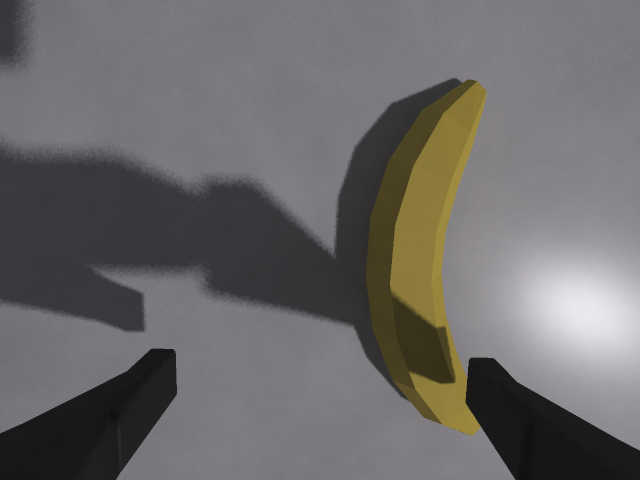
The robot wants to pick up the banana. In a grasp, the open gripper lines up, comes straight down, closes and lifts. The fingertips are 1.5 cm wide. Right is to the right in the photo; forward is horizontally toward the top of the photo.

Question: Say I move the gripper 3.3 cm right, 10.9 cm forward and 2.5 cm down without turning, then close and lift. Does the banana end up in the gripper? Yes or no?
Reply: No

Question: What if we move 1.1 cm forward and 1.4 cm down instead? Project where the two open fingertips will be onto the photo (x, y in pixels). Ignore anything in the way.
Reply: (189, 327) and (454, 334)

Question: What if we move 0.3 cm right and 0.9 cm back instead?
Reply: (187, 397) and (474, 405)
